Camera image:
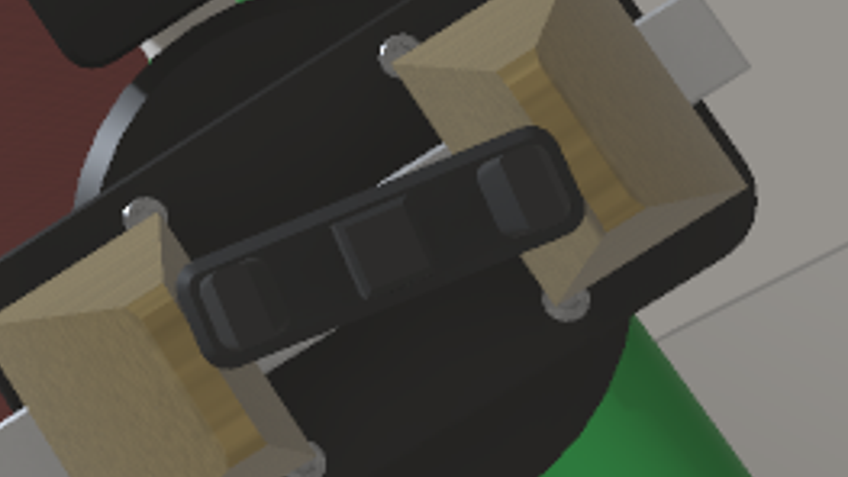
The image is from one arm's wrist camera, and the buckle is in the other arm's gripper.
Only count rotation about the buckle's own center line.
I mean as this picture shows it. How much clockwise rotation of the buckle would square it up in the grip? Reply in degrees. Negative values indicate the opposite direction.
-10
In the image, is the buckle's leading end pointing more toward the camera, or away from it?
Toward
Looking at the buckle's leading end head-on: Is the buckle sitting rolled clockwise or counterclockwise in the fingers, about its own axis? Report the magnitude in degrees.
Clockwise, 10°
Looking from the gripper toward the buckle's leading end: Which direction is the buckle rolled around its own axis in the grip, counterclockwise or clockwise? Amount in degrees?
Counterclockwise, 10°
